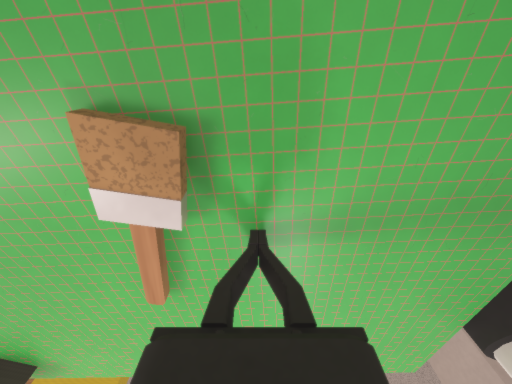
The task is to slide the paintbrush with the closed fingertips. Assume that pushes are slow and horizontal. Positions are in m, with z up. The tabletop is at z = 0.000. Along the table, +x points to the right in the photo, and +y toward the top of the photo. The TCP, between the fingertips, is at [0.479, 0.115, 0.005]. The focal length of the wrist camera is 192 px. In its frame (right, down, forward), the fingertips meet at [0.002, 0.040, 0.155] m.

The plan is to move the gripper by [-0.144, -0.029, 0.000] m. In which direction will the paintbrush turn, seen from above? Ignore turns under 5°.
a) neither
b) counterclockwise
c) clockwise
c

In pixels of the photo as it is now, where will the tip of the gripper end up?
[95, 263]

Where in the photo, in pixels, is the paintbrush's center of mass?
[145, 215]

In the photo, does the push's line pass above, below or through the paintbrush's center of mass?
Below it

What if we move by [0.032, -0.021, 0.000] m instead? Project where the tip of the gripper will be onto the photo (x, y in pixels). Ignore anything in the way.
[294, 258]

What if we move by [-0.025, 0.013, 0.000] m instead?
[226, 228]

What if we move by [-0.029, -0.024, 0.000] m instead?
[224, 260]

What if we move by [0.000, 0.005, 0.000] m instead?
[258, 236]
